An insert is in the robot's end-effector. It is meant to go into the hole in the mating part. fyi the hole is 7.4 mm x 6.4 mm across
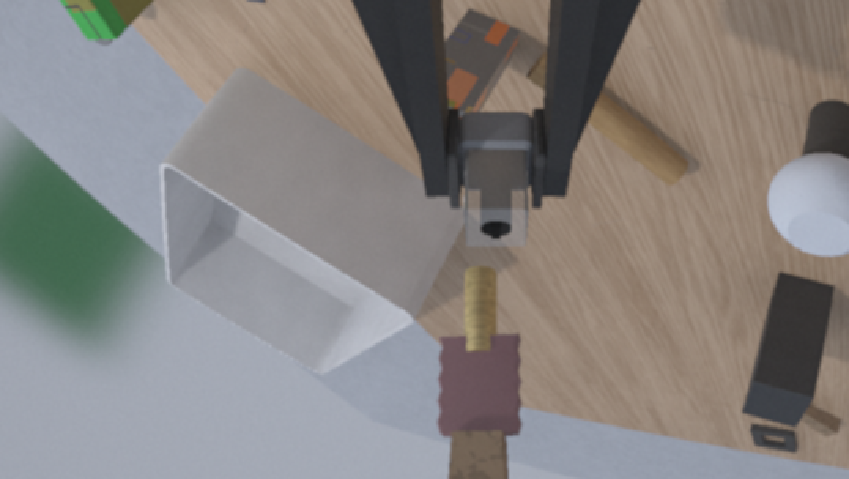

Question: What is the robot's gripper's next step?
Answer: Tilt the insert's tail end 3 deg closer to the camera, pivoting on its tip. Roll it 7 deg clockwise, as seen from its tail end. Shift the insert 3 mm right and 1 mm closer to the camera. Then guide it straight in.
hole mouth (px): (496, 228)
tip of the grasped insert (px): (480, 272)
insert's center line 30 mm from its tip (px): (479, 426)
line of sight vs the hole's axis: 58 deg
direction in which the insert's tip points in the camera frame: [0.00, -0.93, 0.36]
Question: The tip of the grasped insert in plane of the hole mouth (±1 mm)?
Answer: no
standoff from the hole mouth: 9 mm
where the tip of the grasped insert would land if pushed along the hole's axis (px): (481, 231)
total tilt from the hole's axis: 3 deg
